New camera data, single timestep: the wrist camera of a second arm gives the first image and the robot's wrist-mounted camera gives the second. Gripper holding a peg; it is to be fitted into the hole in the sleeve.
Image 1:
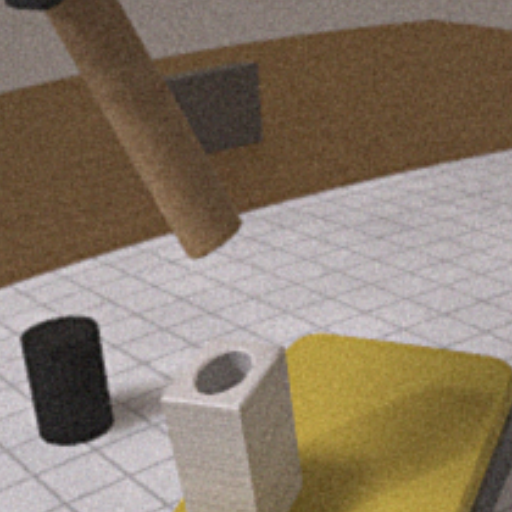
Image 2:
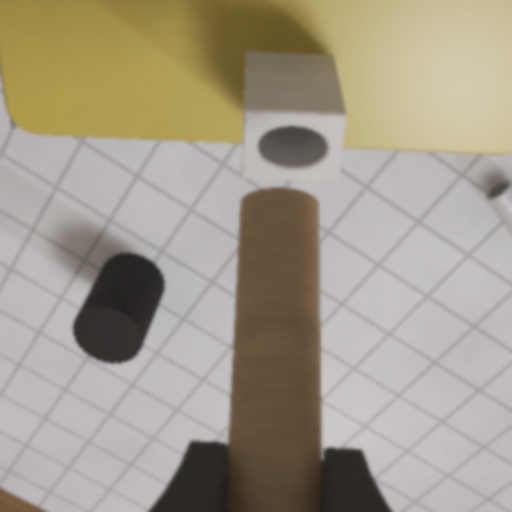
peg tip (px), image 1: (216, 240)

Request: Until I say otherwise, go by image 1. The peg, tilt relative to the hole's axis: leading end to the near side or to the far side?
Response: near side

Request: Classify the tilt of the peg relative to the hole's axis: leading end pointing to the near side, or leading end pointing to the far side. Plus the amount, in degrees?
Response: 12° to the near side
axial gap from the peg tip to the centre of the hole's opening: 23.4 mm

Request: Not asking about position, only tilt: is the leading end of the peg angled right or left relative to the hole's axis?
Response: right

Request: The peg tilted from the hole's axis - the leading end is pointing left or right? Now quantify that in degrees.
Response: 19° right
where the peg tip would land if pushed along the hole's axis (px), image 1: (236, 361)
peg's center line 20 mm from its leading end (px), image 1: (156, 134)
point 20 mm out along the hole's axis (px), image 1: (205, 267)
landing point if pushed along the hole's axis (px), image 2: (277, 142)
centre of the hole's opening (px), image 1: (223, 370)
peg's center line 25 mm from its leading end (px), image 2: (277, 328)
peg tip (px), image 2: (279, 201)

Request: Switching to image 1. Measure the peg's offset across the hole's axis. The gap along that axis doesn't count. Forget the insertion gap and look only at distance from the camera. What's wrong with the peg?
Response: Too far from the camera.
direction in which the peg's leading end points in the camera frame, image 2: [0.04, -0.86, 0.52]
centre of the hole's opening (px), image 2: (292, 147)
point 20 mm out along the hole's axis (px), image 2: (296, 197)

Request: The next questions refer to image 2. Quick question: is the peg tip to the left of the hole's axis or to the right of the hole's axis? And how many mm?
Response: 2.9 mm left

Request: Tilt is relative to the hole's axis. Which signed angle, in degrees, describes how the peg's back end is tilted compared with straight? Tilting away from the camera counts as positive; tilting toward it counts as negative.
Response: +22°
